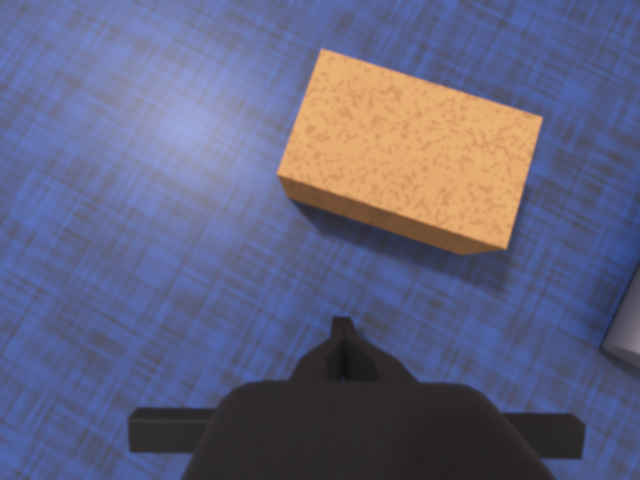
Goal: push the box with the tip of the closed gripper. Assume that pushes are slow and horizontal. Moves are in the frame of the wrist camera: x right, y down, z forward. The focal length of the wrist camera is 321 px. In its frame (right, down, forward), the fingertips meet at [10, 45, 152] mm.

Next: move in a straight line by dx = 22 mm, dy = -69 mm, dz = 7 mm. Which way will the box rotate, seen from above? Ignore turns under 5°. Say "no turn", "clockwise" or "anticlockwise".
no turn

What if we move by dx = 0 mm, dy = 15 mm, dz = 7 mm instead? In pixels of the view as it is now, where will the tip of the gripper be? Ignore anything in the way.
[340, 361]

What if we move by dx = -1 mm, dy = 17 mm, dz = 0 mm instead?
[338, 370]

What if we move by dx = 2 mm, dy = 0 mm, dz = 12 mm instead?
[343, 329]
